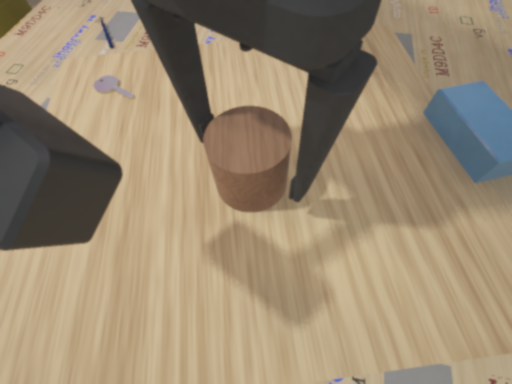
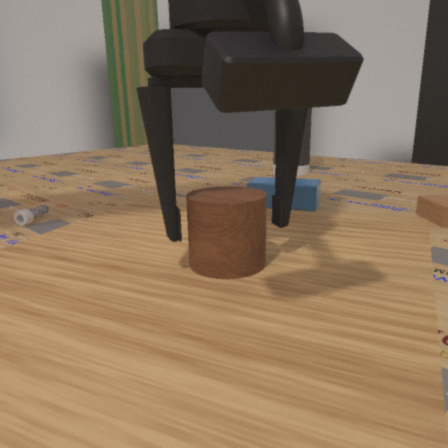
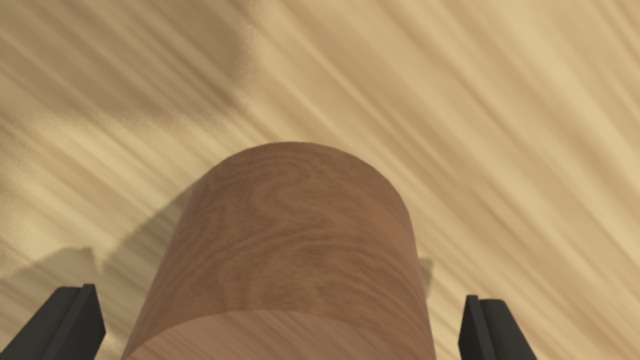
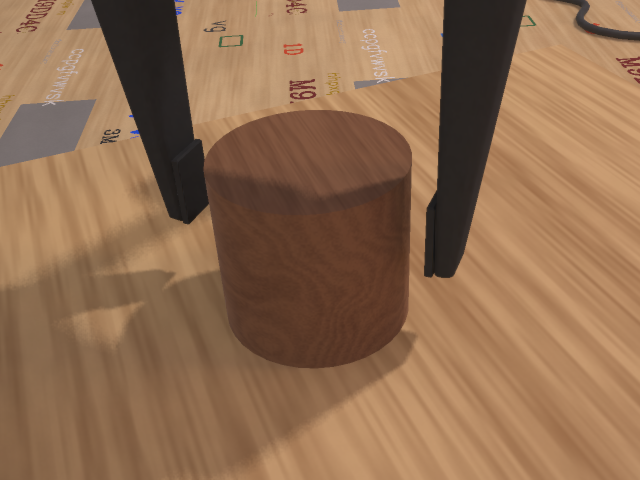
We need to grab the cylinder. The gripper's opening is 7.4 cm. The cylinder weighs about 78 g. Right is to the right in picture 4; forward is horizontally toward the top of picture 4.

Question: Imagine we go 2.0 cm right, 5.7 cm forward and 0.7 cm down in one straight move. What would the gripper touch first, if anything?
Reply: Nothing
